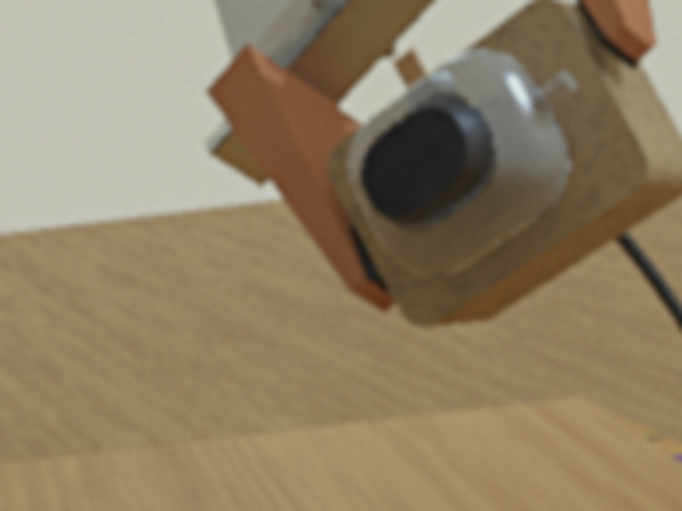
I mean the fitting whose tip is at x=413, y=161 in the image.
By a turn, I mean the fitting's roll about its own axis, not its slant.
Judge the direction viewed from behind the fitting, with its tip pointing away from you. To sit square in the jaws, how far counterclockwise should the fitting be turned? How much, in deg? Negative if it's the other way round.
-11
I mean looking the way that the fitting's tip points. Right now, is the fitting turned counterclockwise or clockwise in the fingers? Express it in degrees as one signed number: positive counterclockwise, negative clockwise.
11
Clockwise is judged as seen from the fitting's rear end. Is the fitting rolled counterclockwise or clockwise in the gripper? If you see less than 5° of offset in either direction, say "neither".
counterclockwise
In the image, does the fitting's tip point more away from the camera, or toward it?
toward
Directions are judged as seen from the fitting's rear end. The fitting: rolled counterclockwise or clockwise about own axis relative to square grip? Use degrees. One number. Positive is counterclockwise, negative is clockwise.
11
